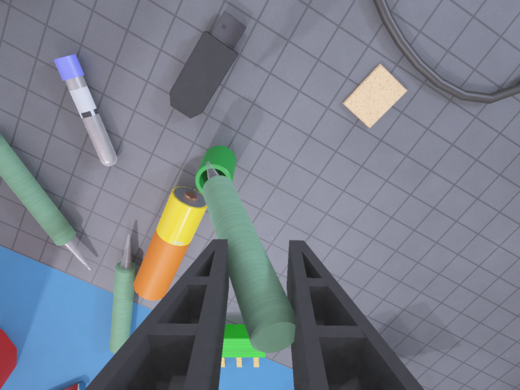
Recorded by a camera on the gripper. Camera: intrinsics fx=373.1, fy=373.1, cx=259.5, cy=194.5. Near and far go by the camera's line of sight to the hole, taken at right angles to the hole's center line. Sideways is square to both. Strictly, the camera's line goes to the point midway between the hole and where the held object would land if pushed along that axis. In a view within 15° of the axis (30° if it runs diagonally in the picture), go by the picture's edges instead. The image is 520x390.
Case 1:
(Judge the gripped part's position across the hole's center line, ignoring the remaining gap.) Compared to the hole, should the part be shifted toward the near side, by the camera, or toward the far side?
Toward the far side, 12.5 mm.
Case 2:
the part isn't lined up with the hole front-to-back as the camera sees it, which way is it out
forward, toward the camera
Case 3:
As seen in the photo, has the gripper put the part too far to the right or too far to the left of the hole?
It has put it too far to the left.
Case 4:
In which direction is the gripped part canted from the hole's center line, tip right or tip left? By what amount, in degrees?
18° left
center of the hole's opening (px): (213, 181)
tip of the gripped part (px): (207, 162)
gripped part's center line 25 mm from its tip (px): (218, 190)
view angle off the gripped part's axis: 27°
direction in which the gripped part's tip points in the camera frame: [-0.28, -0.50, 0.82]
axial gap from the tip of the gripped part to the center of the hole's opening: 9.9 mm
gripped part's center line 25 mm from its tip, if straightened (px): (198, 186)
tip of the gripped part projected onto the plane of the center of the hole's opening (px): (210, 155)
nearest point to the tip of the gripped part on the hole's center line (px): (210, 190)
